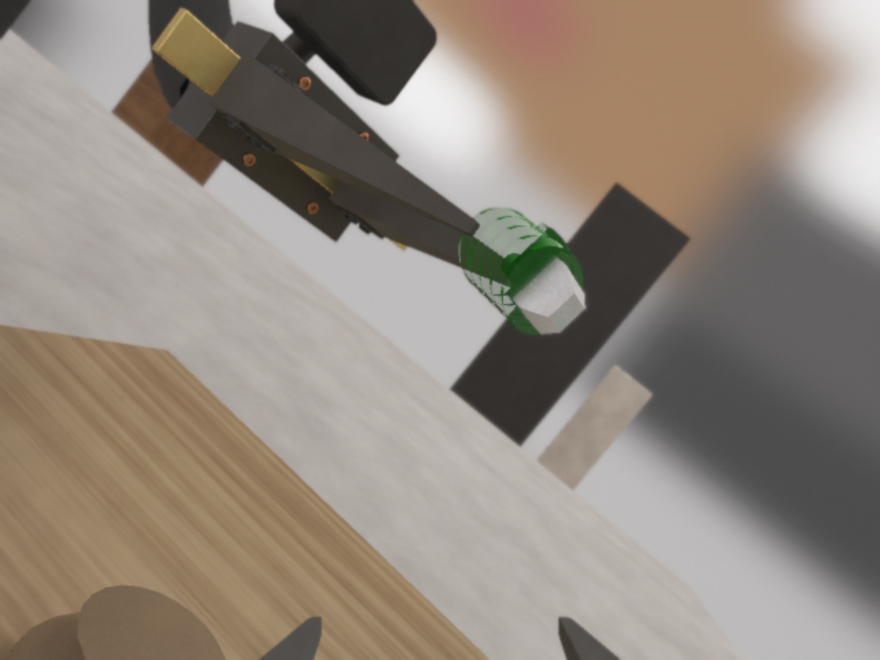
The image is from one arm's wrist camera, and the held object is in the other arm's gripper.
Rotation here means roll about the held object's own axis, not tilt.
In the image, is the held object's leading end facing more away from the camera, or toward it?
toward
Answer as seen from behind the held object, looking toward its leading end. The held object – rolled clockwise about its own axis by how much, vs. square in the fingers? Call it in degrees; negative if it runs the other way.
-6
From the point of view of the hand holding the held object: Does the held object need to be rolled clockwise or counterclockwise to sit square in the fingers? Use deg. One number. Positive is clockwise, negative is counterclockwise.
6
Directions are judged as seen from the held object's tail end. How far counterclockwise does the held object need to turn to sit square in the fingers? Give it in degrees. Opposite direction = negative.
-6
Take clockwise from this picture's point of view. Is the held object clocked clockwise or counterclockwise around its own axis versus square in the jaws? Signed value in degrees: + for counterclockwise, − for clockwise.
-6
